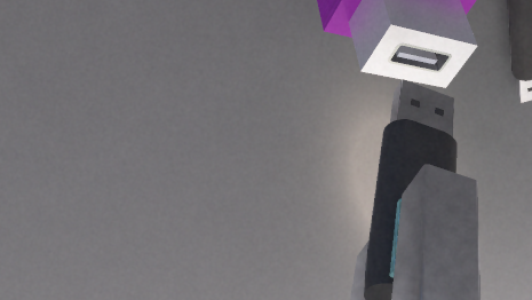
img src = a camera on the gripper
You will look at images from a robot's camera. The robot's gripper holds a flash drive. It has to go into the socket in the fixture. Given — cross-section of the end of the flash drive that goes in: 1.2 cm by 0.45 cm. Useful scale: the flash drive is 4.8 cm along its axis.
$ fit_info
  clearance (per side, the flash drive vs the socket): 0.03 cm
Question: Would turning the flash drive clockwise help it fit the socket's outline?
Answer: Yes.

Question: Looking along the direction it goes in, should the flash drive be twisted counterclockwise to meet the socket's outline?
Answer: No.

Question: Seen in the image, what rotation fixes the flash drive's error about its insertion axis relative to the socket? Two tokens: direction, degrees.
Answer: clockwise 4

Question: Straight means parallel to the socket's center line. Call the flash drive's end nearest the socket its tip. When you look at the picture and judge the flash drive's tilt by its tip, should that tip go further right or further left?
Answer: The tip should go further left.

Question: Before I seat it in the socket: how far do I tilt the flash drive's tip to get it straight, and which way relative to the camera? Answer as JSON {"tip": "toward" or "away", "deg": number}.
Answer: {"tip": "toward", "deg": 9}

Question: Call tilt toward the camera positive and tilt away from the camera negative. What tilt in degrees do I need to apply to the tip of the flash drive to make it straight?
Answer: +9°

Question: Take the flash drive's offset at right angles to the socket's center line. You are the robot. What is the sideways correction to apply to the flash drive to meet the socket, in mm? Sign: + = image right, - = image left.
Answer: +2 mm

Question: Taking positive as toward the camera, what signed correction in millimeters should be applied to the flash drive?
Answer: -1 mm
